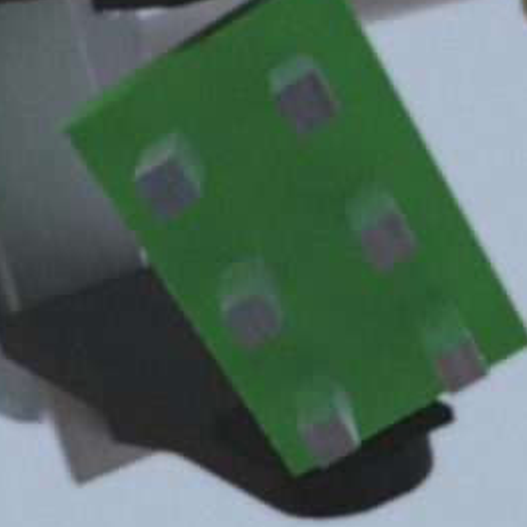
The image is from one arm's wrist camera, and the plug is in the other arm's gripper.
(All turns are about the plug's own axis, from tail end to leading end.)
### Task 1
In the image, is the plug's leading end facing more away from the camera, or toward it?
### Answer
Toward
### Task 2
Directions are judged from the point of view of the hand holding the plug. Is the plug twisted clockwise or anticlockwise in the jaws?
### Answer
Clockwise
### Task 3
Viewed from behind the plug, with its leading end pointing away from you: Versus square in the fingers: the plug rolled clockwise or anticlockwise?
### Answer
Clockwise
